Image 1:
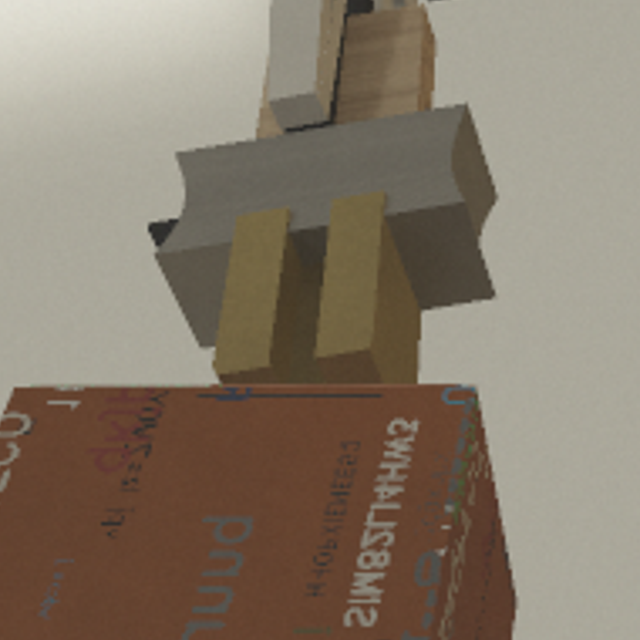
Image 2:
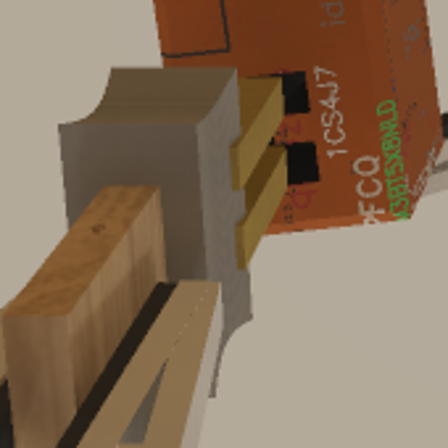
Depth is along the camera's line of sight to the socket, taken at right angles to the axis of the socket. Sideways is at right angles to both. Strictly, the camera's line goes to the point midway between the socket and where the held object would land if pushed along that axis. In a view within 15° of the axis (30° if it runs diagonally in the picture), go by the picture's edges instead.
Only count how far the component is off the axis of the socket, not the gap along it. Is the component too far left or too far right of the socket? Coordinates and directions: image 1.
right
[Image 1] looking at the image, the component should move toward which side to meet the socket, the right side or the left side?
the left side
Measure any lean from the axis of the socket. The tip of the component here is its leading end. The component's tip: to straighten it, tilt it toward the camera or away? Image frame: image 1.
Away, by 3°.
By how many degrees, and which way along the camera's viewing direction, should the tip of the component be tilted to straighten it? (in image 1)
3° away from the camera
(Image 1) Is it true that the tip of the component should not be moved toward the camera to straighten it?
Yes
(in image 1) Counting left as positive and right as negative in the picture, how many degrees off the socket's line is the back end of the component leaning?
7°
